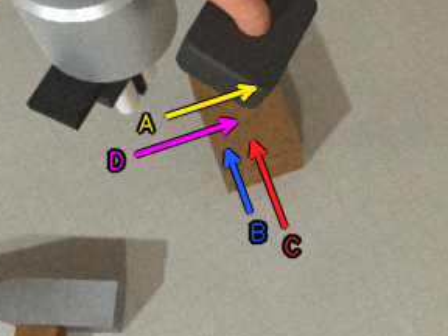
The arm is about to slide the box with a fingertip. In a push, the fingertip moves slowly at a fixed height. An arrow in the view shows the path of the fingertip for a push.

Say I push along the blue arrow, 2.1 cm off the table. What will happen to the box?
It slides, and turns clockwise by about 10° (seen from above).
